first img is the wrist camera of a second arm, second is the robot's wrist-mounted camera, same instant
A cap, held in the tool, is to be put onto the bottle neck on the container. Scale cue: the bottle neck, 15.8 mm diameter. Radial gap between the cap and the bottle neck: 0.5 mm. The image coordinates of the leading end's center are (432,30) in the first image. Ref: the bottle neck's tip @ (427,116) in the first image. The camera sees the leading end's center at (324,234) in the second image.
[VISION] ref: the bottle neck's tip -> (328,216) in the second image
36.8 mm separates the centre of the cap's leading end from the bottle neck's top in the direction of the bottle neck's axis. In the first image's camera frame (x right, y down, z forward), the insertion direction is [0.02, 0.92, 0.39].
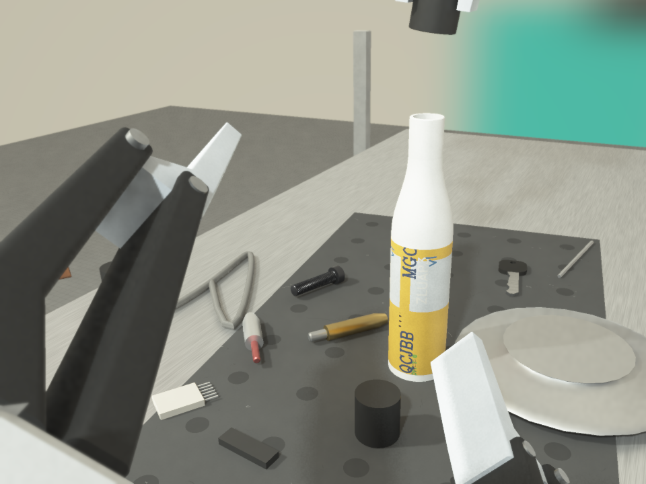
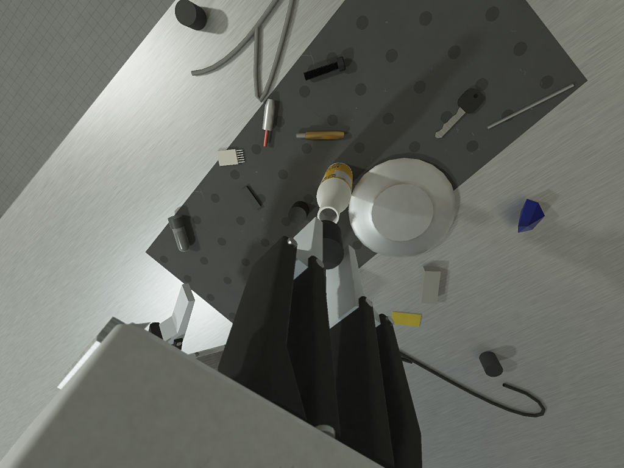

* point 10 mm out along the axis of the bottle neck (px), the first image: (428,94)
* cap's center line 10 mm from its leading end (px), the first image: (436,6)
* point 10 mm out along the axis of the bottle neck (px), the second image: (326,221)
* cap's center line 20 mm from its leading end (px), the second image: (325,252)
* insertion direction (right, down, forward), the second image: [0.13, -0.38, 0.92]
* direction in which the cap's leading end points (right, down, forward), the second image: [0.03, -0.48, 0.88]
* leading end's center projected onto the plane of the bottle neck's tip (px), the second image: (329,215)
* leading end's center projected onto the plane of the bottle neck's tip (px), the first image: (428,115)

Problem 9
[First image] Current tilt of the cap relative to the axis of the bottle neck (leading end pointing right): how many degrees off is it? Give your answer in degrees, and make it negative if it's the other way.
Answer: -8

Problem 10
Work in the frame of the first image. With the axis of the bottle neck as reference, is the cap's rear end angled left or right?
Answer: right

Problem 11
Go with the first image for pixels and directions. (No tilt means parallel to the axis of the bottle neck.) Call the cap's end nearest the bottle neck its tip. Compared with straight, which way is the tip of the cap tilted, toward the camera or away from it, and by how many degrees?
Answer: Away from the camera, 2°

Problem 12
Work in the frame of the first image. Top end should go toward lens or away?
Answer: away

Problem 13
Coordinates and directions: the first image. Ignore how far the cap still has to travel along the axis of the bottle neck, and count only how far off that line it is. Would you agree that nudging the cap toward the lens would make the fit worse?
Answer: No

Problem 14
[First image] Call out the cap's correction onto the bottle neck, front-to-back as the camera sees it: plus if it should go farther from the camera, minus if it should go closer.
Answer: -2 mm
